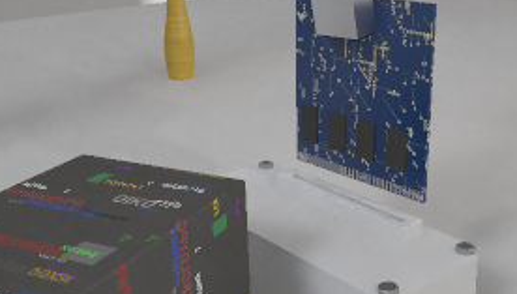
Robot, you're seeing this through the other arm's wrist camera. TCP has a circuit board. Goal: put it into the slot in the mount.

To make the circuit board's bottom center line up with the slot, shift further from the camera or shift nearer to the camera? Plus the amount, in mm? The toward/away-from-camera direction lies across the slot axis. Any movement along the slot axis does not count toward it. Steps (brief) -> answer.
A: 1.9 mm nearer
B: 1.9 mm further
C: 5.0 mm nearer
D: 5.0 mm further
Bottom at [356, 179], slot at [343, 194]
Gap along the axis ≈ 8.5 mm
Pushed straight in, it lands at [356, 200]
Its miss has a component of 5.2 px nearer to the camera
Scale that way ≈ 1.03 px/mm
Offset = 5.2 / 1.03 = 5.0 mm
So: D
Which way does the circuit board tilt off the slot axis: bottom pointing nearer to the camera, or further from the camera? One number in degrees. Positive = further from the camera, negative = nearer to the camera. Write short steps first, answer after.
If it were straight, the circuit board would be seen about 68° from end-on
It's seen about 67° from end-on
Its back end leans 68 - 67 = 1° nearer to the camera, so its bottom points further from the camera
So: 1
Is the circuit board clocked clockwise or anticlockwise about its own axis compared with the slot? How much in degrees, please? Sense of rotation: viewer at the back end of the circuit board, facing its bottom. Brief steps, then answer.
Across its bottom, its midline runs from [300, 159] to [422, 202]
Matched to the slot, that would run from [305, 157] to [417, 204]
So it's rolled about 5° anticlockwise
So: anticlockwise, 5°
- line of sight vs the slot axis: 67°
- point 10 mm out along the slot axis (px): [343, 170]
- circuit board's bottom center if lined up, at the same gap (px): [343, 174]
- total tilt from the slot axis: 1°
